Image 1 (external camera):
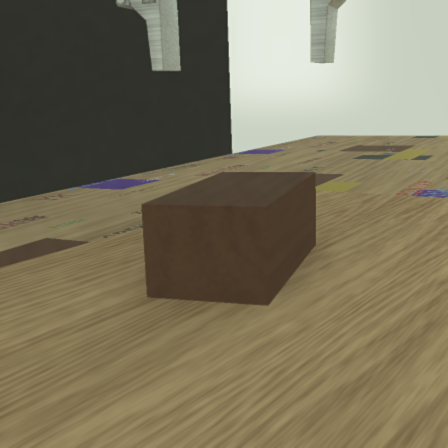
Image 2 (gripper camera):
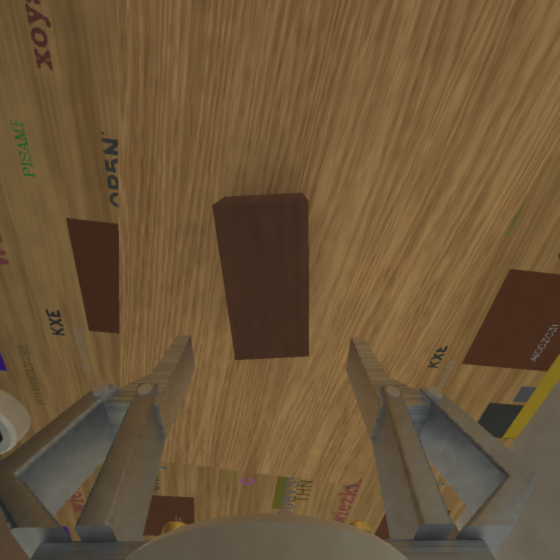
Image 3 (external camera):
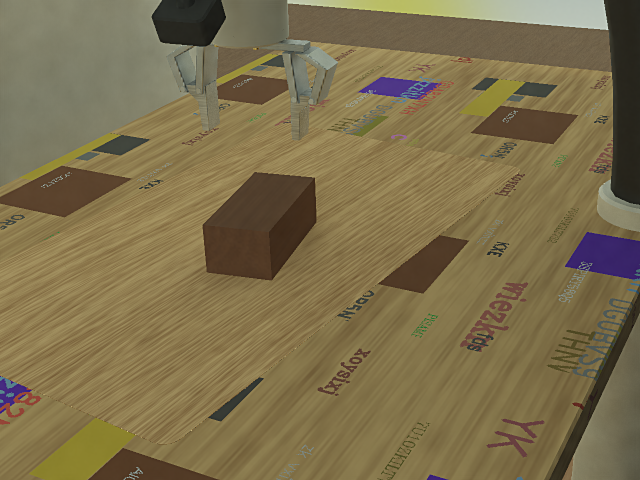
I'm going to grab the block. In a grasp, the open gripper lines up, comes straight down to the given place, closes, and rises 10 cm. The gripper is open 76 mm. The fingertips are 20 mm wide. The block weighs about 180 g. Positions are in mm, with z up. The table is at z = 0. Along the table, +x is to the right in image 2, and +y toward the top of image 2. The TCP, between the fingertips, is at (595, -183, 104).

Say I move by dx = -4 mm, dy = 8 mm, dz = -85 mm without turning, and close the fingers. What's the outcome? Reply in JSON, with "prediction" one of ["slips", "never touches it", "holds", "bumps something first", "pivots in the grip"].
{"prediction": "holds"}

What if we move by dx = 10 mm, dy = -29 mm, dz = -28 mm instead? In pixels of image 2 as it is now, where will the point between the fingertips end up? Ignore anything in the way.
(289, 360)

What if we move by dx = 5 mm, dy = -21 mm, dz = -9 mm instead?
(281, 372)

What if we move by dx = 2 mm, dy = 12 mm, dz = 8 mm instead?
(274, 345)

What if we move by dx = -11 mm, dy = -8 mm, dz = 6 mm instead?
(249, 375)
